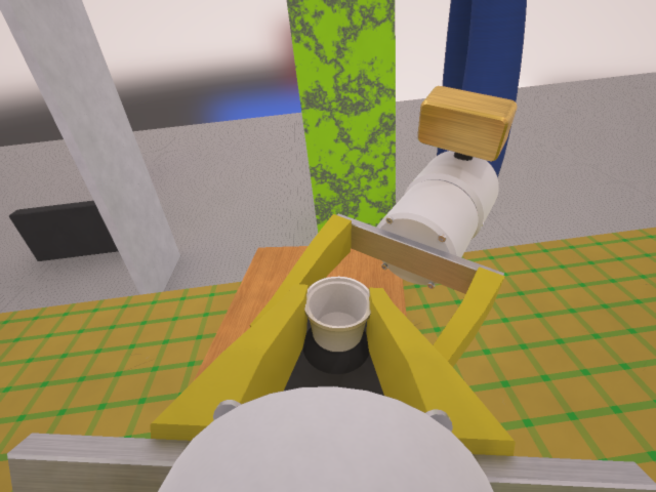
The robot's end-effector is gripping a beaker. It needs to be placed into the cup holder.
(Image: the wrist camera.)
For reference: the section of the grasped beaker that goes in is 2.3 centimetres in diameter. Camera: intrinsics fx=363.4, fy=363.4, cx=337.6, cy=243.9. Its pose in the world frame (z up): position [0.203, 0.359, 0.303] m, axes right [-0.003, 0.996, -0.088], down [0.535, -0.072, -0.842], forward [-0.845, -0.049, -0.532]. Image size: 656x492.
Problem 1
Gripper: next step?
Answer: It's lined up and straight, so slide it straight in.

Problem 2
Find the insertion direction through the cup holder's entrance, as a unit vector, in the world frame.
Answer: [-0.09, -0.11, -0.99]

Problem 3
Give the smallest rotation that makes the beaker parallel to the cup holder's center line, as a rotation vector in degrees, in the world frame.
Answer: [0, 0, 0]

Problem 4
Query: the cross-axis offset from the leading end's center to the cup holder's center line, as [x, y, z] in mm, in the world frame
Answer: [2.7, -0.3, -0.2]

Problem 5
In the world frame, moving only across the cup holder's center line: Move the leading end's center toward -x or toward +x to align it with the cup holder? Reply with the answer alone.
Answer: +x
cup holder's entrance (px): (336, 344)
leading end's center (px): (337, 330)
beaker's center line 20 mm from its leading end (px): (338, 300)
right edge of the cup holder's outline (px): (370, 345)
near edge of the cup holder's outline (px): (335, 374)
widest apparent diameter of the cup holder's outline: 68 px
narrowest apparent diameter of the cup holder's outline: 56 px
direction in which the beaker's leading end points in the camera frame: [-0.02, 0.79, 0.61]
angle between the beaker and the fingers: 64°
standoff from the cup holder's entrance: 6 mm
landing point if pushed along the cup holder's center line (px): (337, 339)
